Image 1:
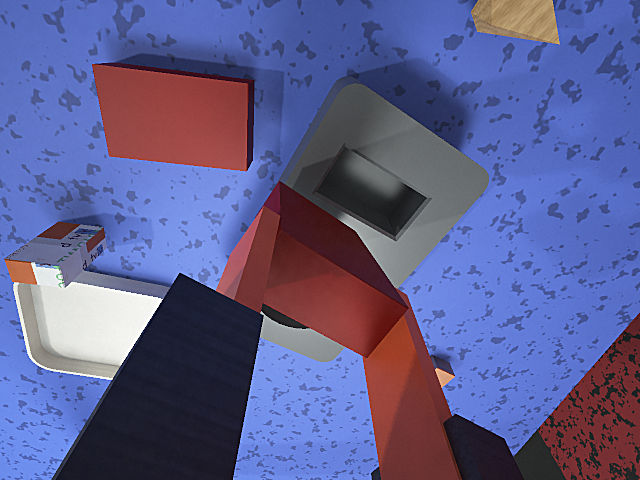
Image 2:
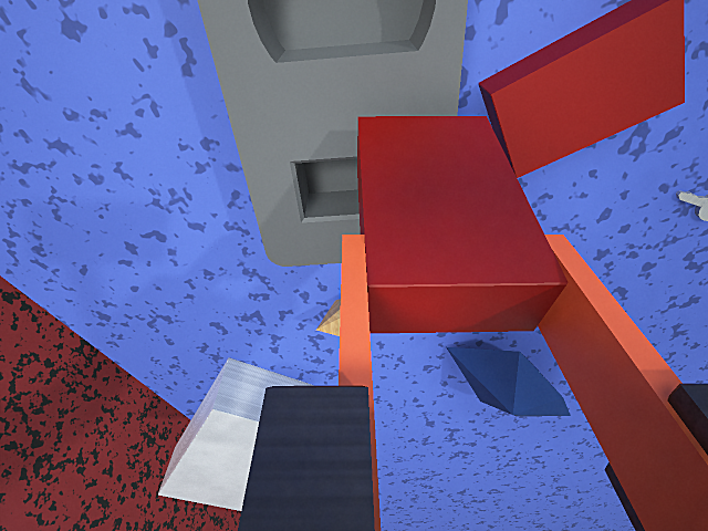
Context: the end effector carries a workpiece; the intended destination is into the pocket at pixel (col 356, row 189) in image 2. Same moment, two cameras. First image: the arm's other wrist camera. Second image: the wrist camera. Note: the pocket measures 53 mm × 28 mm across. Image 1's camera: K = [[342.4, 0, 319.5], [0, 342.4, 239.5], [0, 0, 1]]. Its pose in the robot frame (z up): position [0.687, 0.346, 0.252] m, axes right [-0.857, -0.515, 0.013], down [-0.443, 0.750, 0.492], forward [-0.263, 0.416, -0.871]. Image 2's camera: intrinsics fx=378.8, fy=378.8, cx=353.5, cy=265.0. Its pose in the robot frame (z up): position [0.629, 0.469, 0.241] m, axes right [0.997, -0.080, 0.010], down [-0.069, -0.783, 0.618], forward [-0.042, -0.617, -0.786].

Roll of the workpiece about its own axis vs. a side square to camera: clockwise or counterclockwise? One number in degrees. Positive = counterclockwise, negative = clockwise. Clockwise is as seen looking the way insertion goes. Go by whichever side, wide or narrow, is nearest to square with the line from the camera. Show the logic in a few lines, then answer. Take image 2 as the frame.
Across its tip, its midline runs from (357, 142) to (478, 142)
Square to the camera, that would run from (360, 160) to (480, 123)
So it's rolled about 19° clockwise
Final answer: -19
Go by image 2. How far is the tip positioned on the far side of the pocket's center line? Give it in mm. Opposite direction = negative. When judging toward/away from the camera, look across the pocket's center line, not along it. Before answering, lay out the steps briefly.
Image 2: tip at (418, 142), pocket at (356, 189)
Image 1: tip at (306, 223), pocket at (372, 196)
Let g be the gap along the axis, d the offset away from image 2's camera, and s the offset to the right in image 2
s ≈ 28.5 mm
In image 2 it looks -16.9 mm out along the axis: 0.45 g + 0.88 d - 0.16 s = -16.9
In image 1 it looks 0.7 mm out along the axis: 0.41 g - 0.62 d - 0.67 s = 0.7
Solving: g = 15.3 mm, d = -21.8 mm
Final answer: -21.8
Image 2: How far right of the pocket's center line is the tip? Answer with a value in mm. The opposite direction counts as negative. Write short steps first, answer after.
Tip at (418, 142), pocket at (356, 189)
Gap along the axis ≈ 15.0 mm
Pushed straight in, it lands at (412, 129)
Its miss has a component of 65.8 px right
Scale that way ≈ 2.31 px/mm
Offset = 65.8 / 2.31 = 28.5 mm
Final answer: 28.5
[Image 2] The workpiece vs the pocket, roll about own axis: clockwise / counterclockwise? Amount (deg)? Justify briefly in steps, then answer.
Across its tip, its midline runs from (357, 142) to (478, 142)
Matched to the pocket, that would run from (357, 146) to (479, 137)
So it's rolled about 4° clockwise
Final answer: clockwise, 4°
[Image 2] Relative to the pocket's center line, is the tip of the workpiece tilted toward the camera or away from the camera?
toward
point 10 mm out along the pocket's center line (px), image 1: (375, 203)
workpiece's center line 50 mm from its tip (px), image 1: (317, 263)
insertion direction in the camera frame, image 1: [-0.01, -0.49, 0.87]
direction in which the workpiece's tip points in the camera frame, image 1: [-0.12, -0.34, 0.93]
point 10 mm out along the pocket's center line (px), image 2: (357, 200)
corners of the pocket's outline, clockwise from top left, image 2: (294, 165), (415, 156), (413, 212), (304, 219)
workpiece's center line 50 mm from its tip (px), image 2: (440, 234)
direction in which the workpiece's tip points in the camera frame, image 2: [-0.02, -0.76, 0.65]
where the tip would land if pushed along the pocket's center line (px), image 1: (307, 211)
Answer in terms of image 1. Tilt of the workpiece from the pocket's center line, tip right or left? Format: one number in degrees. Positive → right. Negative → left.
-8
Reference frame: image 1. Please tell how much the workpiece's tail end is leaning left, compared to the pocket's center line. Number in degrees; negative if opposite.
-8
